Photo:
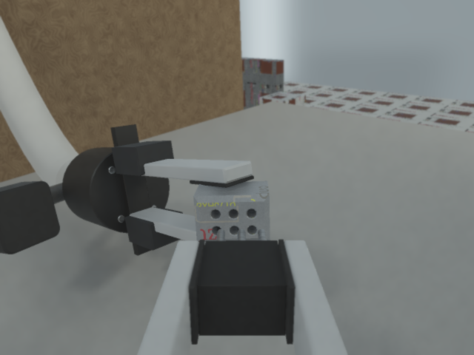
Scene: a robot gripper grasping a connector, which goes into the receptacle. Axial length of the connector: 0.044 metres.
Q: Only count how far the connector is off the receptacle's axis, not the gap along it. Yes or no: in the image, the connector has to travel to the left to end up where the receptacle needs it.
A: Yes
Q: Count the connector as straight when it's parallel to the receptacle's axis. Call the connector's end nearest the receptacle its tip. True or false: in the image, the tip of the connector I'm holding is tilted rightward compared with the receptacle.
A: False
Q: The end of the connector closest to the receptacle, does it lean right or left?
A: It leans left.
